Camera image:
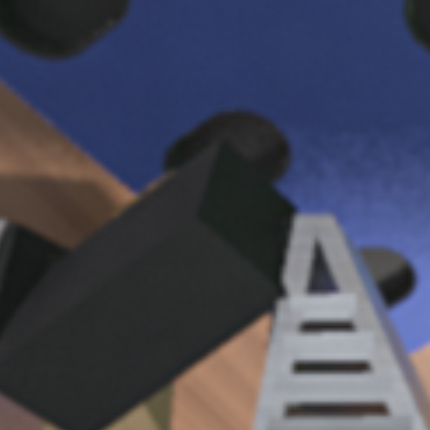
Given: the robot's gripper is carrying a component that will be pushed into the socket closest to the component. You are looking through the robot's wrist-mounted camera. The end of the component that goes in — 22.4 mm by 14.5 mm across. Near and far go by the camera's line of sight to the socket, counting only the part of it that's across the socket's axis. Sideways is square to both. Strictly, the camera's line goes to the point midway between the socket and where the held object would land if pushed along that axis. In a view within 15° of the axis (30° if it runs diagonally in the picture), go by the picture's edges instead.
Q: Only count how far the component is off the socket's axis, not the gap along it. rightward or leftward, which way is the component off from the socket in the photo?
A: leftward

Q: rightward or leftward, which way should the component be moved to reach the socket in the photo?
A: rightward

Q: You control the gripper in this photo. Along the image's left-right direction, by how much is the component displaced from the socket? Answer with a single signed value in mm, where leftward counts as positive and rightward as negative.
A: +2.1 mm

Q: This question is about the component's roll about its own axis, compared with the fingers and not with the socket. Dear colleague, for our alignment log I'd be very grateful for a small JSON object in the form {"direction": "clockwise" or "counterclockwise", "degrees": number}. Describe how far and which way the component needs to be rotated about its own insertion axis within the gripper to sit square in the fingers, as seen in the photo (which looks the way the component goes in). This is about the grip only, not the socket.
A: {"direction": "clockwise", "degrees": 32}

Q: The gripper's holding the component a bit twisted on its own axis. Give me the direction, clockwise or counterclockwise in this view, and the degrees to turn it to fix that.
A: Clockwise, 32°

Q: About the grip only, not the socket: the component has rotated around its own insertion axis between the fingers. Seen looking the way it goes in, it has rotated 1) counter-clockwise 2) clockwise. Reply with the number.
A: 1

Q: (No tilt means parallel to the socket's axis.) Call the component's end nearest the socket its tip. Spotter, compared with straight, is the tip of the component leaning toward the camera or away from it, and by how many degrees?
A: Away from the camera, 10°

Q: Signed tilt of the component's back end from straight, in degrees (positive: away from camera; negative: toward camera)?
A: -10°

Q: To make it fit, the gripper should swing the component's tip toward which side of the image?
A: Right
